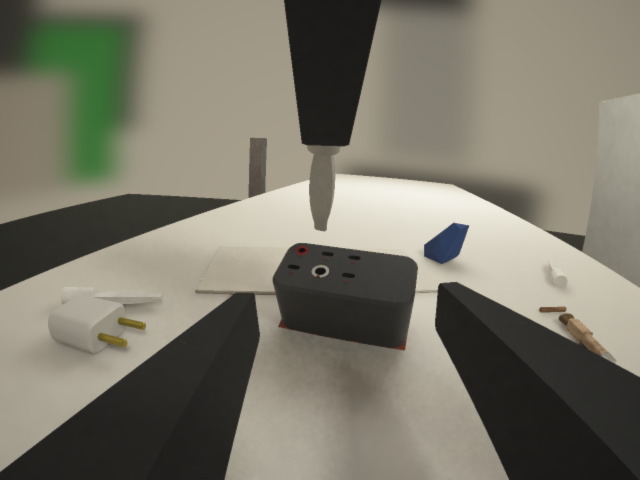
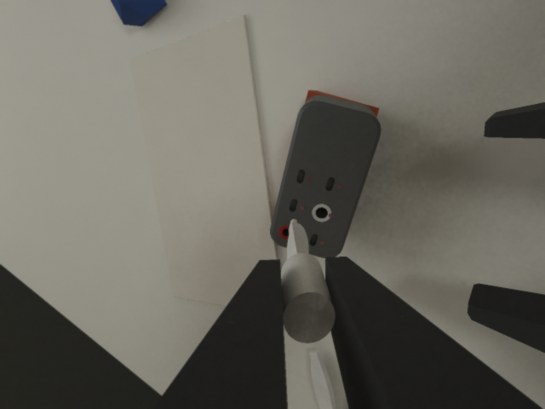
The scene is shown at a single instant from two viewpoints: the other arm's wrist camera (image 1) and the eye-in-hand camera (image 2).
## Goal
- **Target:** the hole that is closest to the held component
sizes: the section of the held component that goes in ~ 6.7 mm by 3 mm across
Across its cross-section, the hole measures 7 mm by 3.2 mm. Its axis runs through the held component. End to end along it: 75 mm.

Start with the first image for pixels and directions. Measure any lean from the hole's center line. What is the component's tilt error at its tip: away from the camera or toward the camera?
The tip is off by 10° away from the camera.
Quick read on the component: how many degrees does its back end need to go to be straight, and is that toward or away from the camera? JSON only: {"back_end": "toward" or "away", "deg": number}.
{"back_end": "away", "deg": 10}
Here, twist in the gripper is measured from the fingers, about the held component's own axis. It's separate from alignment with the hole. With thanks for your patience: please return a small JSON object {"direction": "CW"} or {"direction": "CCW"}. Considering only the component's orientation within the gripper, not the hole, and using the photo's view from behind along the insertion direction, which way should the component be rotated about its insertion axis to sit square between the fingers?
{"direction": "CCW"}
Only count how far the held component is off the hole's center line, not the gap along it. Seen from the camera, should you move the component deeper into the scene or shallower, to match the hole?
Deeper
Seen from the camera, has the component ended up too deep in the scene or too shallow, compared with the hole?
Too shallow
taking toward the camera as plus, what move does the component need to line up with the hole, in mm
-2 mm
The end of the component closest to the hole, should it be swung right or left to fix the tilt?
It should be swung right.
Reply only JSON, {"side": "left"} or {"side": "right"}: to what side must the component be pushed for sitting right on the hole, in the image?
{"side": "right"}
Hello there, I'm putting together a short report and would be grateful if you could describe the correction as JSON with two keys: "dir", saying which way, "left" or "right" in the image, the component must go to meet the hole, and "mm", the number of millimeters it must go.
{"dir": "right", "mm": 3}
